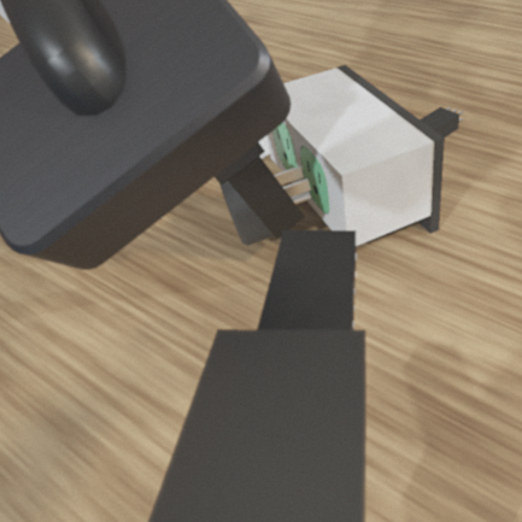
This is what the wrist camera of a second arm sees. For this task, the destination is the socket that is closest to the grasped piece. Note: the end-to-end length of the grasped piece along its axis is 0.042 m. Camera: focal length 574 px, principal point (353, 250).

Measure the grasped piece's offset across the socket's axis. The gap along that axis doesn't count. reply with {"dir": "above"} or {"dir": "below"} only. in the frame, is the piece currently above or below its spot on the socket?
{"dir": "below"}

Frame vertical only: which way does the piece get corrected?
Toward the top

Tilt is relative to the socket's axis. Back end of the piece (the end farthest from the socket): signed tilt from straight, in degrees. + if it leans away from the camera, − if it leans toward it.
11.1°

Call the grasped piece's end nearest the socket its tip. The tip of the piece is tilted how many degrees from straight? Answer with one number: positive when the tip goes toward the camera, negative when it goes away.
+11.1°

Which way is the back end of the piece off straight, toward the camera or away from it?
Away from the camera, by 11.1°.

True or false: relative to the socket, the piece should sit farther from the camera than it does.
False

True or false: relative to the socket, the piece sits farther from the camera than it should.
True

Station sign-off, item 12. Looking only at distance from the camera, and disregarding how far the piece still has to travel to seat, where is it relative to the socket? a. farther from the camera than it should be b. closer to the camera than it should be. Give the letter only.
a
